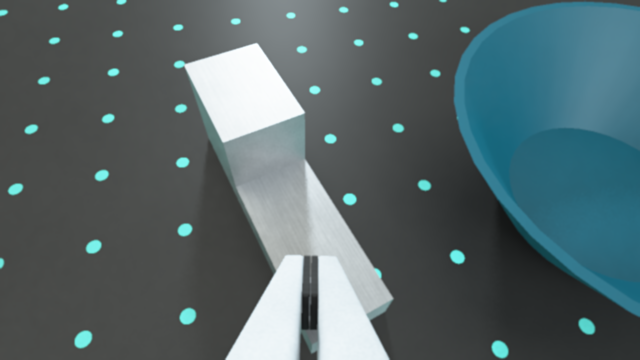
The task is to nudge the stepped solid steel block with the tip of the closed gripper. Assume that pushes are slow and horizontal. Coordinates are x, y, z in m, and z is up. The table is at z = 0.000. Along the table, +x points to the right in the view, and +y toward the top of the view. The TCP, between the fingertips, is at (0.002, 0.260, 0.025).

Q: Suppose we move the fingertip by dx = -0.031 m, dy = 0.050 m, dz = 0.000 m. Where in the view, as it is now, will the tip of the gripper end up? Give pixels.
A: (232, 143)

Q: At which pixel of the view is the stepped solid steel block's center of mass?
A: (268, 167)

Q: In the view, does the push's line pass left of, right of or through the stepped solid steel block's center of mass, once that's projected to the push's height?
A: Left of it

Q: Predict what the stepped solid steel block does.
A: It slides, and turns clockwise by about 15° (seen from above).

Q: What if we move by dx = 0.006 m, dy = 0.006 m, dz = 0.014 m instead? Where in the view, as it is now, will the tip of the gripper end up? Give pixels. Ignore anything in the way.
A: (330, 234)
